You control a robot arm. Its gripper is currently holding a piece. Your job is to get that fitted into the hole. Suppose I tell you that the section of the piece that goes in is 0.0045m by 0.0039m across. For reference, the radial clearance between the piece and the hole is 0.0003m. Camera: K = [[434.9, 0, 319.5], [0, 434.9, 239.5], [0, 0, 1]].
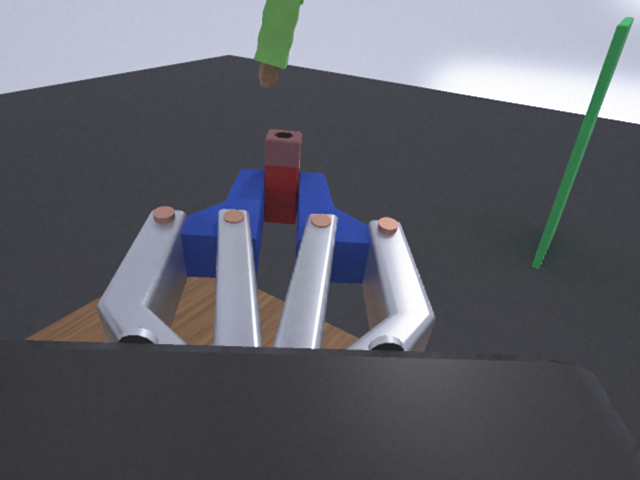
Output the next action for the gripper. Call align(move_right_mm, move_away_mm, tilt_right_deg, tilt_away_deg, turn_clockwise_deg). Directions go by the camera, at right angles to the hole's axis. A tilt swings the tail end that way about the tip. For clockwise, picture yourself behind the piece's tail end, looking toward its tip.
align(4.8, 1.8, -11, 1, -1)
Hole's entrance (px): [284, 135]
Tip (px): [265, 86]
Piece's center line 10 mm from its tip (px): [275, 42]
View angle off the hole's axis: 70°
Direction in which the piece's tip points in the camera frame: [-0.28, 0.80, 0.52]
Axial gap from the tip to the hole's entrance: 12.2 mm
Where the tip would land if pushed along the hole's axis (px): [265, 136]
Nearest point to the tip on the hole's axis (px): [285, 86]
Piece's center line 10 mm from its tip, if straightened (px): [266, 40]
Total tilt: 11°
